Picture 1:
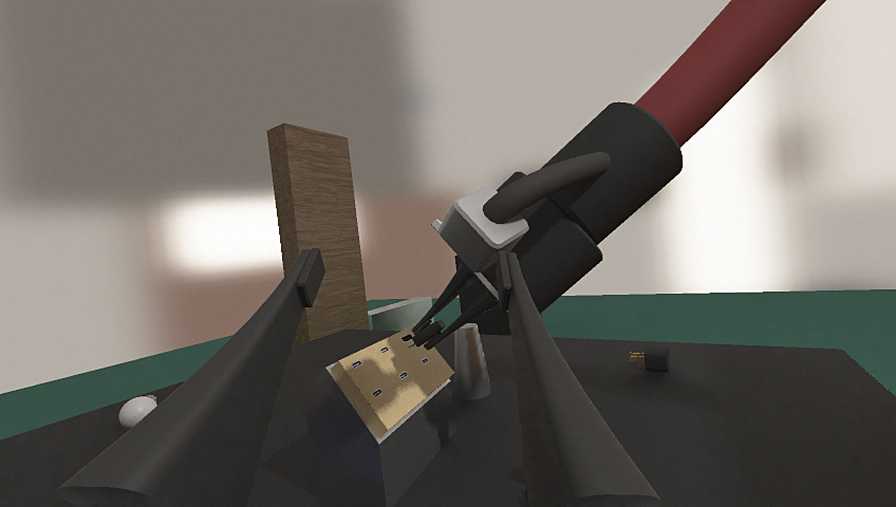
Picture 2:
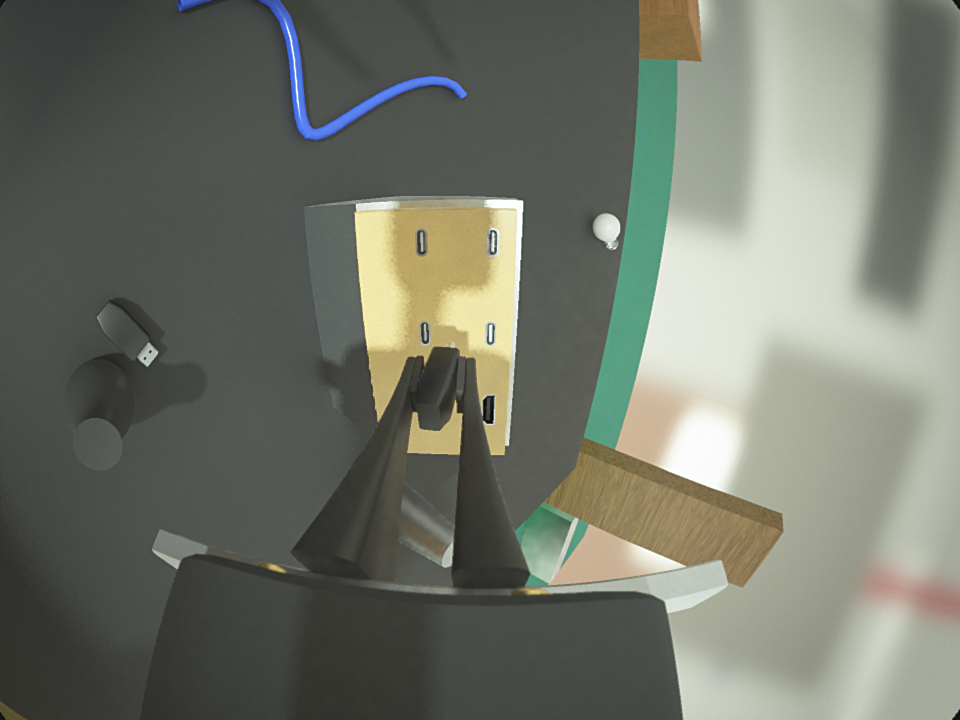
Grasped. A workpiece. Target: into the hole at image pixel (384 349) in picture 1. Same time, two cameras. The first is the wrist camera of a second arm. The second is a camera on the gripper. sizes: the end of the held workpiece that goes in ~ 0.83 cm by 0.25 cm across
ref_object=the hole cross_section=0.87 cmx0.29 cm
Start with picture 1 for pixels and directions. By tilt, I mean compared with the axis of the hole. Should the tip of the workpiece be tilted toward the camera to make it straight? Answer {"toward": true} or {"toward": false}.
{"toward": false}

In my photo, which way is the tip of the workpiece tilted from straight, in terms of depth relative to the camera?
Toward the camera

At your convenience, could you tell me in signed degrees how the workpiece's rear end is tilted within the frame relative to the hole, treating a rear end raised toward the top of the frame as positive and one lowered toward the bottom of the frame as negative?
-7.3°

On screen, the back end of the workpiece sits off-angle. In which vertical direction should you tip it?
Up

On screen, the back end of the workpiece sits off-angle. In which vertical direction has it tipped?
Down

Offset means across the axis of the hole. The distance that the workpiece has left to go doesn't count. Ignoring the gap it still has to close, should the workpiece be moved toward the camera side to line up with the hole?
No

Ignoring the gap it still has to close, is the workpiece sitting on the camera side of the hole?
Yes

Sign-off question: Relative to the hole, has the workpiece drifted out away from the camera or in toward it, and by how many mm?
In toward the camera, 6 mm

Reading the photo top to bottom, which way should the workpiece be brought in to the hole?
Toward the top

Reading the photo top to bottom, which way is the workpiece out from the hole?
Toward the bottom
